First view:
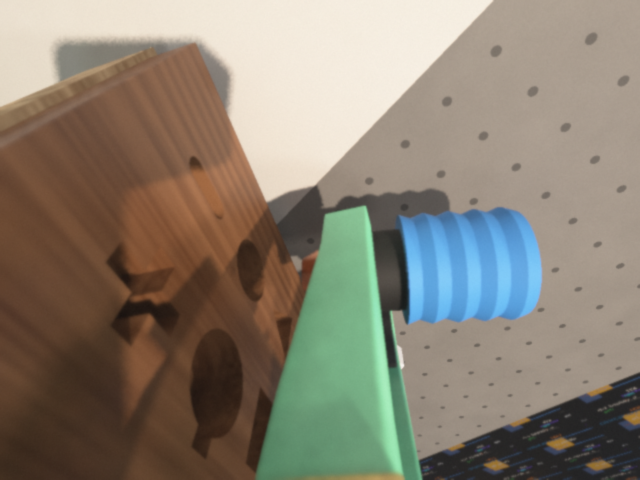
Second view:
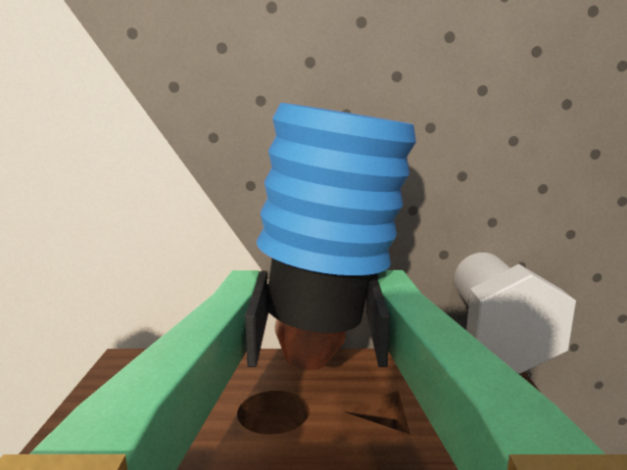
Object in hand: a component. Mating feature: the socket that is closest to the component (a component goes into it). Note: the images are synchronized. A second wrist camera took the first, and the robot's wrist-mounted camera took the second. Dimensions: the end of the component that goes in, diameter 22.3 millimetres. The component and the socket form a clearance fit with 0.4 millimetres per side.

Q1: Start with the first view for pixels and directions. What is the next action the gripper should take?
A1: Swing the component's tail end 6.7 deg toward the top of the picture and 5.9 deg toward the viewer, pivoting on its tip. Move the component 5.5 mm toward the top of the picture and 9.4 mm toward the viewer. Then guide it straight in.
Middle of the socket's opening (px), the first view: (251, 270)
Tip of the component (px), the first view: (304, 275)
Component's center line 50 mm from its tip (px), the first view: (439, 266)
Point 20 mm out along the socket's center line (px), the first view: (303, 260)
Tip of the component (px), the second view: (305, 358)
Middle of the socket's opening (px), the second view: (273, 411)
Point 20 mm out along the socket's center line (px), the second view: (271, 355)
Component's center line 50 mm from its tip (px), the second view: (331, 206)
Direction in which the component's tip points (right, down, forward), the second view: [-0.16, 0.95, 0.27]
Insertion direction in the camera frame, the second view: [0.00, 0.96, 0.28]
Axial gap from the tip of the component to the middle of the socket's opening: 16.7 mm
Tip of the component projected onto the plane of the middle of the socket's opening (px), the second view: (305, 404)
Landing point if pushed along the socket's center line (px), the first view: (263, 282)
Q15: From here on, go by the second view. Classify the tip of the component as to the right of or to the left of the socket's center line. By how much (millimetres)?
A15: Right, 10.5 mm
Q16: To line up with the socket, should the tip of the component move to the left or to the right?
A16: Left
